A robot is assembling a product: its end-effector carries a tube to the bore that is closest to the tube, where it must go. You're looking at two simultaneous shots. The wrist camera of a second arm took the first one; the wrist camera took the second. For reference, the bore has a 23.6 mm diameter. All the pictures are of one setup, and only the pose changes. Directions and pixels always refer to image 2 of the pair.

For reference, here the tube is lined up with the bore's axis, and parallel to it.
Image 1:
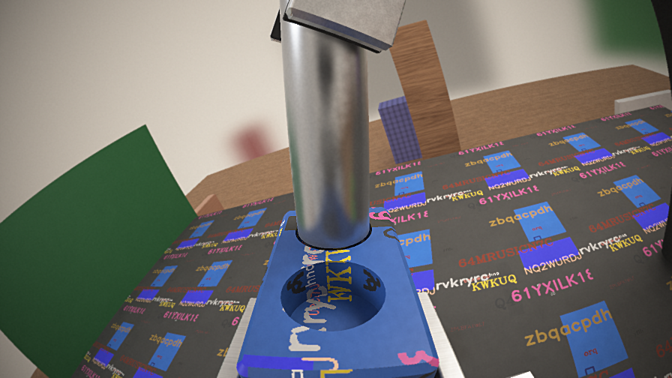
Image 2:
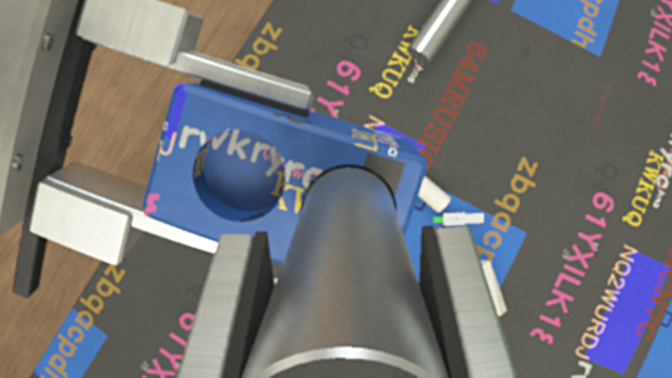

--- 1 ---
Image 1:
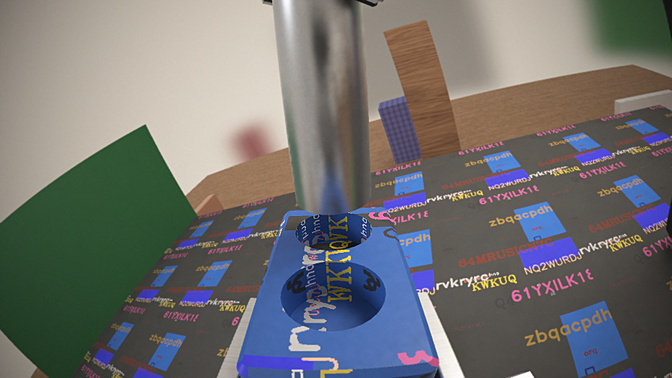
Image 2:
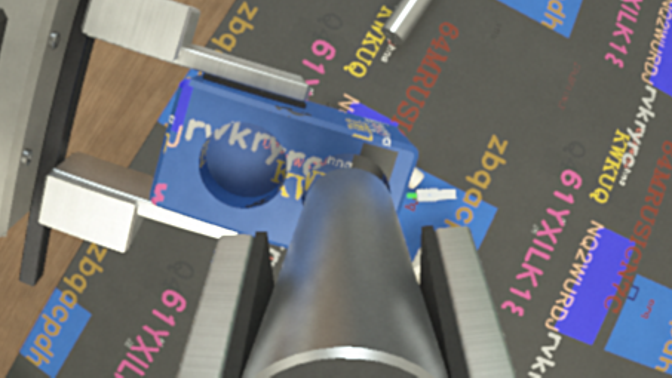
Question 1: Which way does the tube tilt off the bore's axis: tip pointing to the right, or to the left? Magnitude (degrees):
right, 3°
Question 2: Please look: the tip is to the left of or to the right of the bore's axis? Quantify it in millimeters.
left, 0.1 mm
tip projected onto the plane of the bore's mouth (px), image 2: (346, 198)
